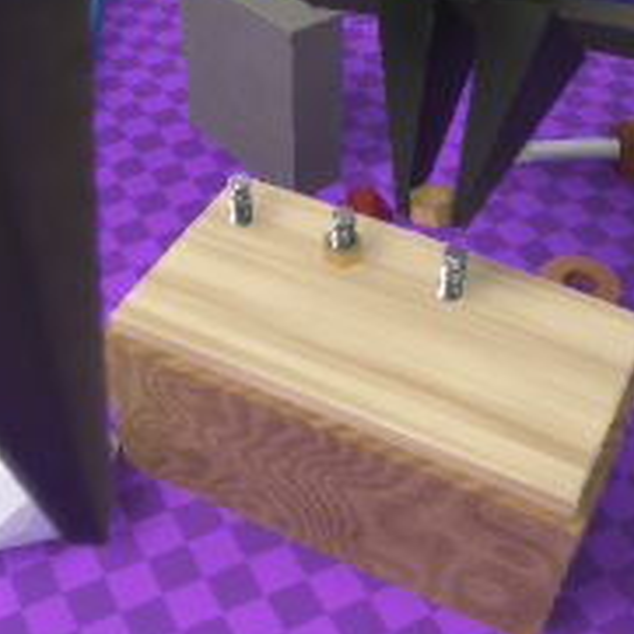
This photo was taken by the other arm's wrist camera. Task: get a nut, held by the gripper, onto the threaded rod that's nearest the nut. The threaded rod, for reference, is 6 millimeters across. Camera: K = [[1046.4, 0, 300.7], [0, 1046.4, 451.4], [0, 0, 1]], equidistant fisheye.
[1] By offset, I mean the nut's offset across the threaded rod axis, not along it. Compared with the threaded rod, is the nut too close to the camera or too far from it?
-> Too close

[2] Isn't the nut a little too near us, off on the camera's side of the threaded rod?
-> Yes

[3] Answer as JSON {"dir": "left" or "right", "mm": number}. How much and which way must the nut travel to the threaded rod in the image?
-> {"dir": "right", "mm": 6.2}
